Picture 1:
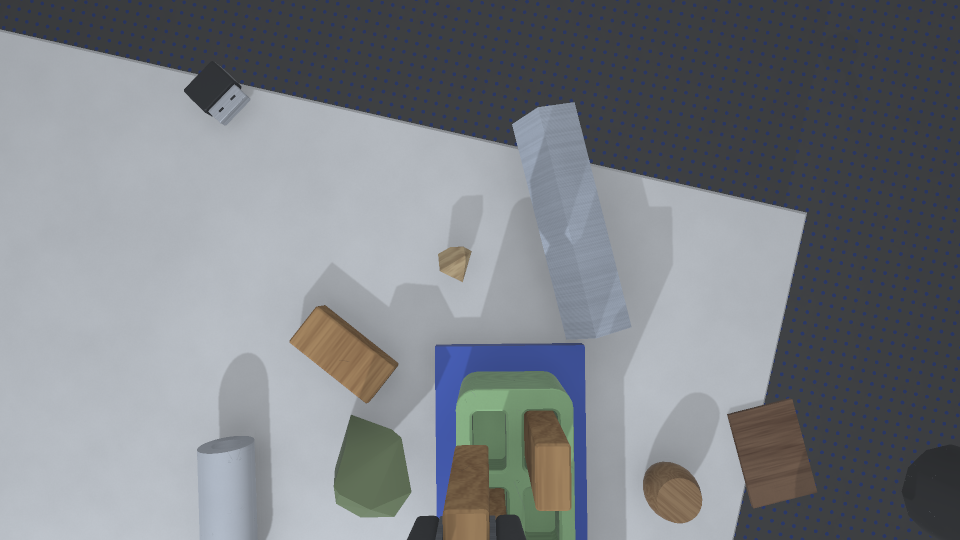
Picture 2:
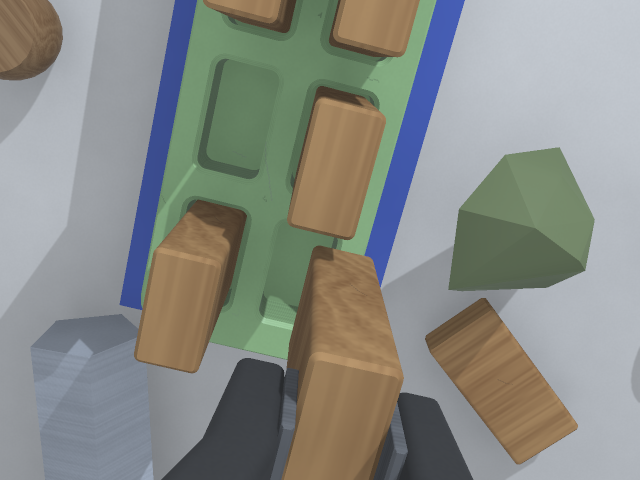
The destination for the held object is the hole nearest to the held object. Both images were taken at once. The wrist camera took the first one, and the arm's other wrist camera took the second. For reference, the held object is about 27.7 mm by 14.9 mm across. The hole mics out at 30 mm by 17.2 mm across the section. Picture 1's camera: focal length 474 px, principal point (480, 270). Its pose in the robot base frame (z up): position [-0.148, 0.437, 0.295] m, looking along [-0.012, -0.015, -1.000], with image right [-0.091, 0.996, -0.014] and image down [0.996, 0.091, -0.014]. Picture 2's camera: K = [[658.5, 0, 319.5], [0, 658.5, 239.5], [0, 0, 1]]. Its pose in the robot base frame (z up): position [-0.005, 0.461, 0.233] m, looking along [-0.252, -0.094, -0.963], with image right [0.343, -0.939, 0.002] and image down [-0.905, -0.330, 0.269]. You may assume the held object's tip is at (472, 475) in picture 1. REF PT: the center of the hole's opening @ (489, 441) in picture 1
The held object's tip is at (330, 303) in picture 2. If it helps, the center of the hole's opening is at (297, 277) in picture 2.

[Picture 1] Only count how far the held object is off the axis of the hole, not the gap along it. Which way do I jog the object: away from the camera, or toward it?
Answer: toward
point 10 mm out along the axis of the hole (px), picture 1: (489, 448)
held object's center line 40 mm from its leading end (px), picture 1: (468, 522)
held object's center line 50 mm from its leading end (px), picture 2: (335, 409)
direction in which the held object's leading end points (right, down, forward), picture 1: [0.01, 0.01, 1.00]
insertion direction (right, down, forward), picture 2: [0.00, -0.27, 0.96]
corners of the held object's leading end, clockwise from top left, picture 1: (456, 446), (486, 446), (487, 504), (458, 505)
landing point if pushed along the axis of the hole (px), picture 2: (328, 267)
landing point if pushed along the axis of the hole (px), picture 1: (473, 451)
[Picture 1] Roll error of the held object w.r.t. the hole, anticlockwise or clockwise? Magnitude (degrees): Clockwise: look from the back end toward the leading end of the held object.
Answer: 0 degrees
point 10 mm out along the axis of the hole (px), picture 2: (296, 289)
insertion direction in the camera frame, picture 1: [0.01, 0.01, 1.00]
